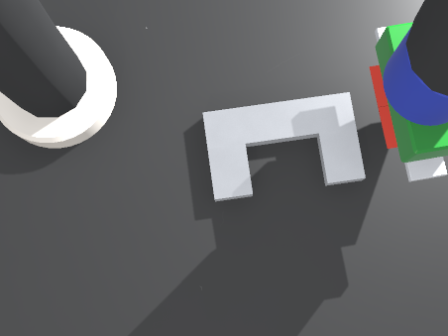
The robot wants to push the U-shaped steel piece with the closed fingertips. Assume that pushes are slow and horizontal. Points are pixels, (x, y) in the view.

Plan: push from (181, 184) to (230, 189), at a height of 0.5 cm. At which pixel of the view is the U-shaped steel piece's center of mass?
(281, 139)

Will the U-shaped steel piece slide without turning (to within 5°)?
No
